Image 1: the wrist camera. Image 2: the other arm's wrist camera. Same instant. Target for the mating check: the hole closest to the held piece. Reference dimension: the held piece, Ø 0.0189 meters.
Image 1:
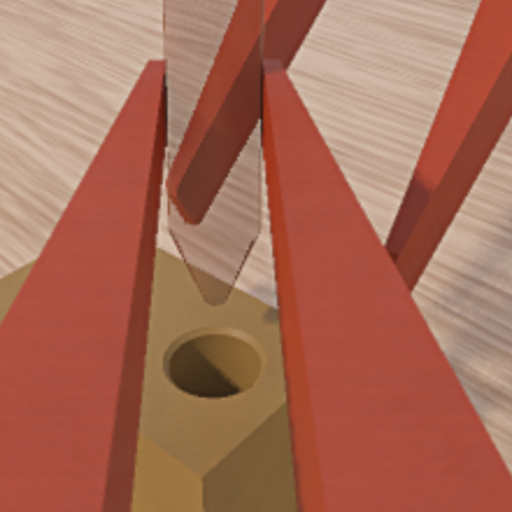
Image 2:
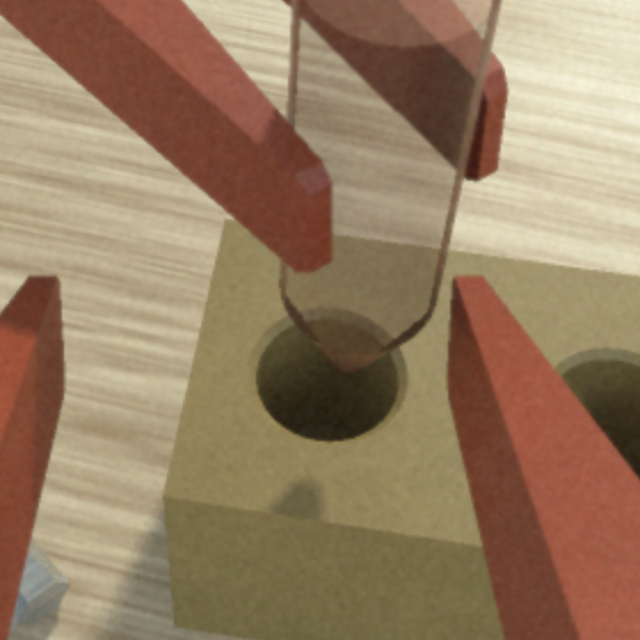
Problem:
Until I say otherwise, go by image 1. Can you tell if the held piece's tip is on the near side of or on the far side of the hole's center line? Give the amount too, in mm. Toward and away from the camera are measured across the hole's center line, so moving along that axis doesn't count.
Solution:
4.7 mm to the far side
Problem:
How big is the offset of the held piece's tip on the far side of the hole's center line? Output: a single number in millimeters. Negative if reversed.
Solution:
4.7
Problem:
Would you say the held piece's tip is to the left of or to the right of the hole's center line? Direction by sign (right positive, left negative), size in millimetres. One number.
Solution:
0.6
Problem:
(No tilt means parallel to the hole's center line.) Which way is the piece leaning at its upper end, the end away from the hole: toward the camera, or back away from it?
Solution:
Back away from it
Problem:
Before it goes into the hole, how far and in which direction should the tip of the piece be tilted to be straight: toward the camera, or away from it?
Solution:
2° away from the camera
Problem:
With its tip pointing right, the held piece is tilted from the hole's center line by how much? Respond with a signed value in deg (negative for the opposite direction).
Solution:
-1
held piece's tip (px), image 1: [215, 299]
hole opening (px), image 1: [214, 360]
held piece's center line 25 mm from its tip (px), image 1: [214, 190]
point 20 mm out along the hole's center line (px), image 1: [211, 278]
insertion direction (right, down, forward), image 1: [0.03, 0.94, 0.34]
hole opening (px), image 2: [327, 374]
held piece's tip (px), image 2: [349, 355]
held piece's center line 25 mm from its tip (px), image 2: [363, 246]
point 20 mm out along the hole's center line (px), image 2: [335, 290]
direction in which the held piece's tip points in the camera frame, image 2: [-0.01, 0.55, 0.83]
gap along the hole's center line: 11.6 mm
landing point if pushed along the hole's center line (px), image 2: [344, 401]
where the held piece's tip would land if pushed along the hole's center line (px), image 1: [217, 345]
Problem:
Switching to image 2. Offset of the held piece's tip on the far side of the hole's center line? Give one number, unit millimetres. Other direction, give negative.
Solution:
-3.9
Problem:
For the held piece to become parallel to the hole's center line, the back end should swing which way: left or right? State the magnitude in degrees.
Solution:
0 degrees
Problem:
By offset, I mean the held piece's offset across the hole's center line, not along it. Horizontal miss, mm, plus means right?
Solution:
2.6 mm
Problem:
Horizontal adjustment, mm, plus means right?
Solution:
-2.6 mm
